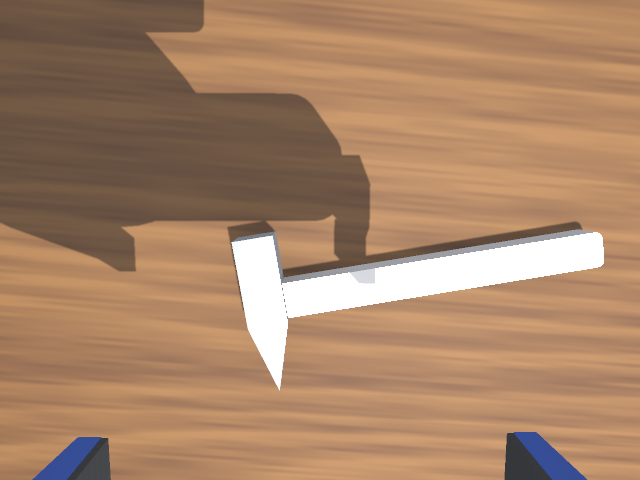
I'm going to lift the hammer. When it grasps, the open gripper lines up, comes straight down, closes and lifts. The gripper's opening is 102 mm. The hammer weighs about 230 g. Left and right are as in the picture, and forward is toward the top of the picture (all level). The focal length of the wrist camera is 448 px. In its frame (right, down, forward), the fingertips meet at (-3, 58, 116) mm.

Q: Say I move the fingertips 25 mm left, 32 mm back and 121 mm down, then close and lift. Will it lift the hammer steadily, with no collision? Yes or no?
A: Yes

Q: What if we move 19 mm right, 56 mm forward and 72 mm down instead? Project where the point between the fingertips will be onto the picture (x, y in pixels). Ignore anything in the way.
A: (355, 223)

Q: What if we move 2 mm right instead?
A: (318, 464)
